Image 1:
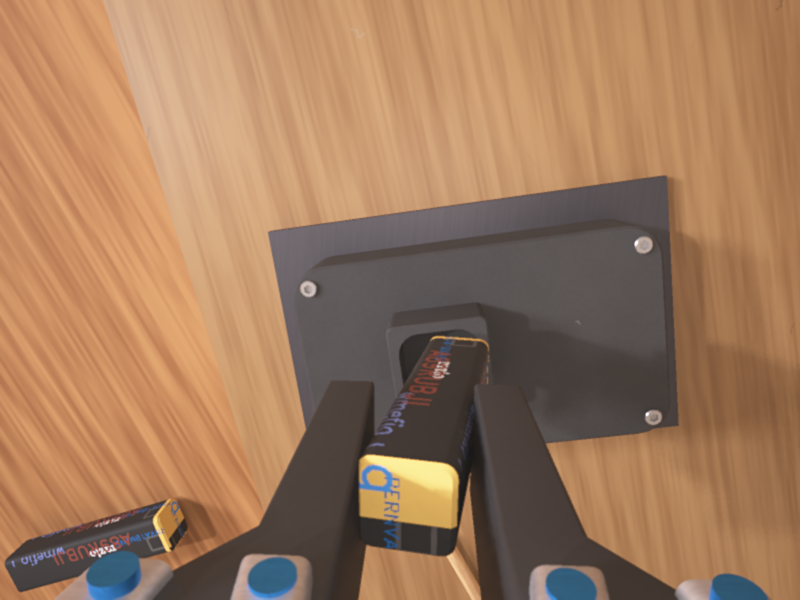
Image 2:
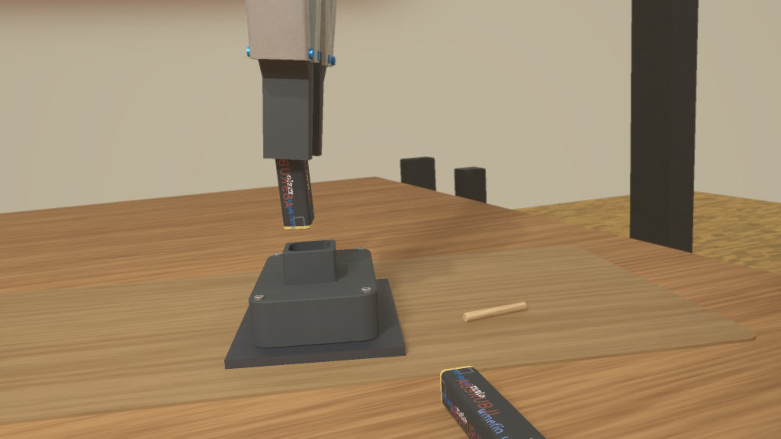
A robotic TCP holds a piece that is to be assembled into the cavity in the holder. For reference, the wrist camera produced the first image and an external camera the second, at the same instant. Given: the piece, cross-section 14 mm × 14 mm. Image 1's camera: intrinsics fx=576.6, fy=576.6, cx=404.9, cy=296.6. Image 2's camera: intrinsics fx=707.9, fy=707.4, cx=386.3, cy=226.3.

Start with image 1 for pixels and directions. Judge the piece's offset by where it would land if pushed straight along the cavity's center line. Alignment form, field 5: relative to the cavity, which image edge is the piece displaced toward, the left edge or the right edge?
Right edge

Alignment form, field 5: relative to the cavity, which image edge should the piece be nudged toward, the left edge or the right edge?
Left edge

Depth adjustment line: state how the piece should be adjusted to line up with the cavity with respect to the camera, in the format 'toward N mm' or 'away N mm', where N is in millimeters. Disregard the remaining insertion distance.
away 4.7 mm

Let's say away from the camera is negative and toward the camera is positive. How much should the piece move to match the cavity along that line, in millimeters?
-4.7 mm

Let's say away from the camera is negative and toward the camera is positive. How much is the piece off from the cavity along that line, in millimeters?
+4.7 mm

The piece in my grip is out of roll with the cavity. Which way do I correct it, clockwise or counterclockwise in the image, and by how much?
Counterclockwise, by 8.9°.

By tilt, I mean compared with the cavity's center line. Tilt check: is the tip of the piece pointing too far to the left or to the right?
right

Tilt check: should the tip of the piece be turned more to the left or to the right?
left

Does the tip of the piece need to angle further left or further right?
Further left
